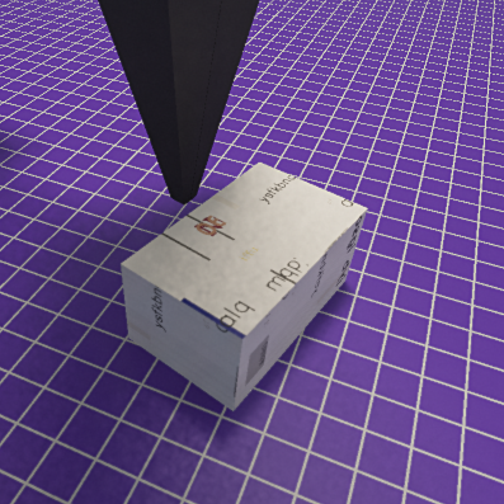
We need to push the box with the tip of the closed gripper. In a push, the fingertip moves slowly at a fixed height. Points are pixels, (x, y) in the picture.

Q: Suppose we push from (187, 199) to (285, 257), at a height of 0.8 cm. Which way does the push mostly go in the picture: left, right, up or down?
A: right

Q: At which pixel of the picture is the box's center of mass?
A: (247, 273)

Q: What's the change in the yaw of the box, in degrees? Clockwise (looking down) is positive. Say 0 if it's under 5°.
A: 30
